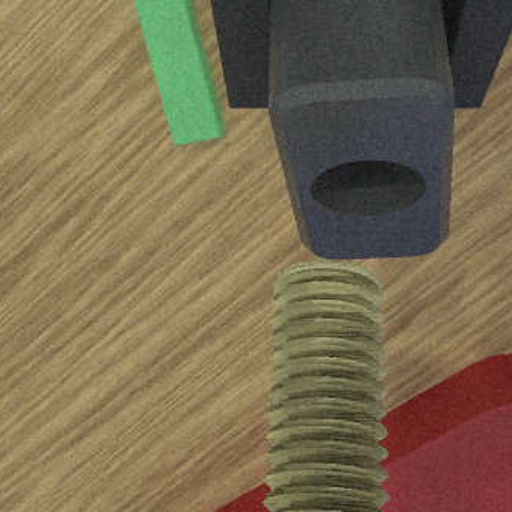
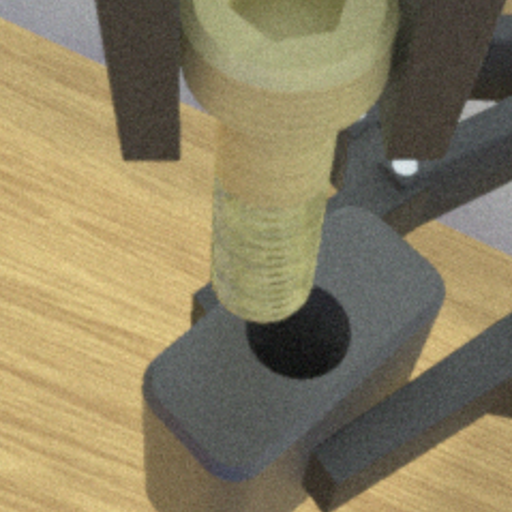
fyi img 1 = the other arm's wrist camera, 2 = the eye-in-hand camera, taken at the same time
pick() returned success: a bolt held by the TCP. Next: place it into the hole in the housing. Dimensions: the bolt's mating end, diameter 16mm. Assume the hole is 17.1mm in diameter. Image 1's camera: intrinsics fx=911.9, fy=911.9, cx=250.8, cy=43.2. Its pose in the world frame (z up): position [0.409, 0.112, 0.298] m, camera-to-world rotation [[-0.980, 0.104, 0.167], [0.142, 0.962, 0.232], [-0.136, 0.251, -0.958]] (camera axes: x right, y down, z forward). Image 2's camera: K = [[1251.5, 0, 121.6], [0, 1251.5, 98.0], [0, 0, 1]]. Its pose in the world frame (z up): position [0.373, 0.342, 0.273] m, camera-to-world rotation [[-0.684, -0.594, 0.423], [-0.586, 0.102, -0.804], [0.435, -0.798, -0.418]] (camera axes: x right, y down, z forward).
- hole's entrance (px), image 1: (368,189)
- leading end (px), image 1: (328,281)
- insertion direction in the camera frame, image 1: [0.02, -0.80, 0.61]
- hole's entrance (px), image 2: (298,329)
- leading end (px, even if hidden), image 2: (261,278)
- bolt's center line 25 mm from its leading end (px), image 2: (269,192)
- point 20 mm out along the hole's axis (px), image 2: (310,274)
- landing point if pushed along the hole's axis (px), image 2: (255,312)
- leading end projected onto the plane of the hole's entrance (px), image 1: (325,201)
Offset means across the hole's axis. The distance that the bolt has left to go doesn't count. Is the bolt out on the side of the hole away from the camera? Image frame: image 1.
Yes
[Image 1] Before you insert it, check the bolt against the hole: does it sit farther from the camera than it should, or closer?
Farther
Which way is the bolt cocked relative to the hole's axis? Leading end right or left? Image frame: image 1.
right
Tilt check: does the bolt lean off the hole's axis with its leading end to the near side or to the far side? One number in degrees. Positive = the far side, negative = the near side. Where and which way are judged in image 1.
0
